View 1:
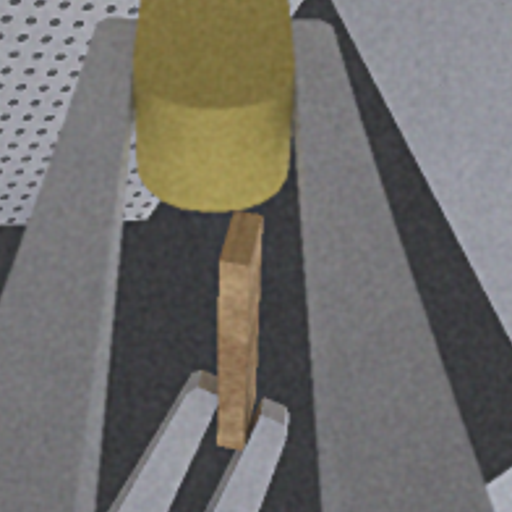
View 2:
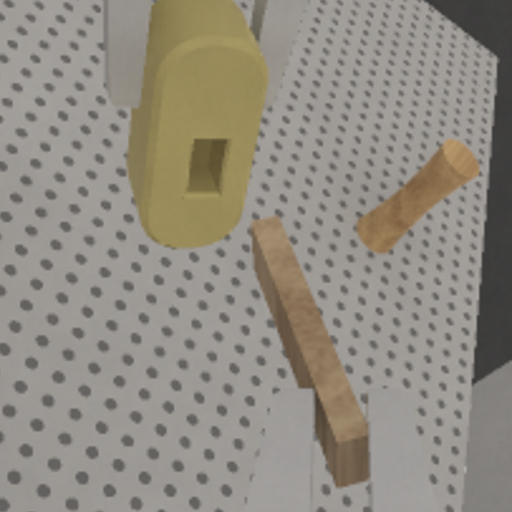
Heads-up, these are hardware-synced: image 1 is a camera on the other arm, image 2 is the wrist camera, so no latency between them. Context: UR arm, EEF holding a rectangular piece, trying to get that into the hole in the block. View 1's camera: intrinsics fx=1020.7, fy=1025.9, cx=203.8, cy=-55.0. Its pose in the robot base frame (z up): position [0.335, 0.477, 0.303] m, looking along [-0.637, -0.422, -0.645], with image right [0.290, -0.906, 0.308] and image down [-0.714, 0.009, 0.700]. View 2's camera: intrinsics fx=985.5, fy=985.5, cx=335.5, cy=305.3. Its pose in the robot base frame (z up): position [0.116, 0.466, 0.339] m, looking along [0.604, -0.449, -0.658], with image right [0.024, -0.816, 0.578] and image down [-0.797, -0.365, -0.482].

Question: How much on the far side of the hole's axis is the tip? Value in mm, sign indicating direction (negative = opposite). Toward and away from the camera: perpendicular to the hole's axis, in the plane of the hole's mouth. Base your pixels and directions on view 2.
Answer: -2
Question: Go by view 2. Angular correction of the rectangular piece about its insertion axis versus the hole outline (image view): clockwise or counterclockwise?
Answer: clockwise
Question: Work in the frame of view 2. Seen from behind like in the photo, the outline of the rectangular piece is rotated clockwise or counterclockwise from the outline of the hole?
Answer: counterclockwise
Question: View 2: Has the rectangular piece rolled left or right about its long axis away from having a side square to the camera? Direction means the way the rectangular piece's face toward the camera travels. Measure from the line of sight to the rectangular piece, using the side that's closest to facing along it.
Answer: Right
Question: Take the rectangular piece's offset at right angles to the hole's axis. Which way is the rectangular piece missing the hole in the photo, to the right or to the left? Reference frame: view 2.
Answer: It's missing it to the right.
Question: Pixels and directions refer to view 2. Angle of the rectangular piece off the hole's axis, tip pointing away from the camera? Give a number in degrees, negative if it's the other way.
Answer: 0
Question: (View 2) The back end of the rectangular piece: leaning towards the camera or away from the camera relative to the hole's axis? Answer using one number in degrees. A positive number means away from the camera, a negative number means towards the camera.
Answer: 0
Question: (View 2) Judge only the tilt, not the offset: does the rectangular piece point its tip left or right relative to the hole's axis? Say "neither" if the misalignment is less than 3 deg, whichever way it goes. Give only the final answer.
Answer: neither
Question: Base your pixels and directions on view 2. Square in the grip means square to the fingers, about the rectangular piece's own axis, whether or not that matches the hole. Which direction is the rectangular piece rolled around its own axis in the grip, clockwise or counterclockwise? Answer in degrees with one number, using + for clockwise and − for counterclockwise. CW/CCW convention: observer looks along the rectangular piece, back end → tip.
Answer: 1
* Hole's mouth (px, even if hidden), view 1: (220, 85)
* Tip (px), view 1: (241, 237)
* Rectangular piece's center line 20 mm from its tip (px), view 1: (239, 331)
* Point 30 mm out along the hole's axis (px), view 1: (218, 244)
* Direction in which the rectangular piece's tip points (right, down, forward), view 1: [0.00, -0.86, -0.51]
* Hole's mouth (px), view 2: (207, 168)
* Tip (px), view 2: (265, 242)
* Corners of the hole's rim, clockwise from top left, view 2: (194, 141), (227, 141), (218, 195), (186, 195)
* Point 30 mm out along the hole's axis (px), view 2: (250, 289)
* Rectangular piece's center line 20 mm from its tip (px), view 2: (303, 336)
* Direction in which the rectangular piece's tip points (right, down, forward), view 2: [-0.31, -0.69, 0.65]
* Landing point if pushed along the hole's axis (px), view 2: (229, 149)
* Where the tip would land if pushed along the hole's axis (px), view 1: (245, 104)
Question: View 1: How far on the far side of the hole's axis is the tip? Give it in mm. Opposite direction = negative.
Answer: -4
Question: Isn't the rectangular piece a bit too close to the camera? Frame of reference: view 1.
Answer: Yes
